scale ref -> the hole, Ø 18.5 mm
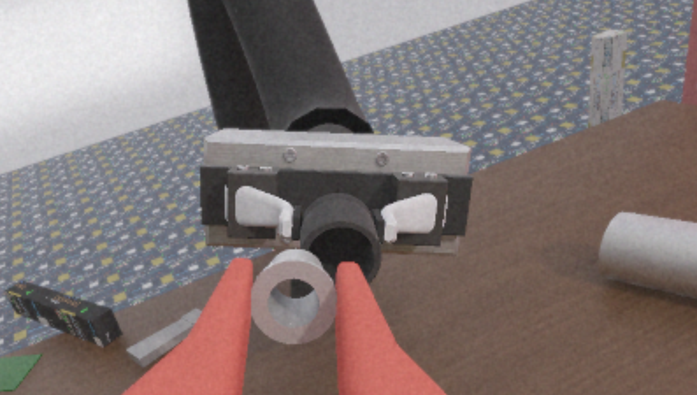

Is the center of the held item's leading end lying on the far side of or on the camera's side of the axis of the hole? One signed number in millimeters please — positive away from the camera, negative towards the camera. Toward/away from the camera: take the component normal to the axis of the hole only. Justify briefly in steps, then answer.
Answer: Leading end at [295, 276], hole at [340, 259]
Gap along the axis ≈ 4.4 mm
Pushed straight in, it lands at [295, 270]
Its miss has a component of 8.9 px away from the camera
Scale that way ≈ 3.36 px/mm
Offset = 8.9 / 3.36 = 2.6 mm
Final answer: 2.6
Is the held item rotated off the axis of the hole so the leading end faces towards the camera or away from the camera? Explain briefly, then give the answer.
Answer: If it were straight, the held item would be seen about 25° from end-on
It's seen about 17° from end-on
Its rear end leans 25 - 17 = 8° towards the camera, so its leading end points away from the camera
Final answer: away
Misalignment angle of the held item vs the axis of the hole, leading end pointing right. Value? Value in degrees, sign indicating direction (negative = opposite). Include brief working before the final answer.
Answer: Leading end at [295, 276]
20 mm back along its center line: [293, 300]
If it were straight, that would be at [294, 311]
The difference has a component of 0.1 px left
At about 4.17 px/mm, that's 0.1 / 4.17 = 0.0 mm
Its rear end leans asin(0.0 / 20) = 0° that way
Final answer: 0
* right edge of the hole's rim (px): [374, 257]
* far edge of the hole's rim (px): [341, 289]
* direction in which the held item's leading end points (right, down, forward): [0.03, -0.36, 0.93]
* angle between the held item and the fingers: 18°
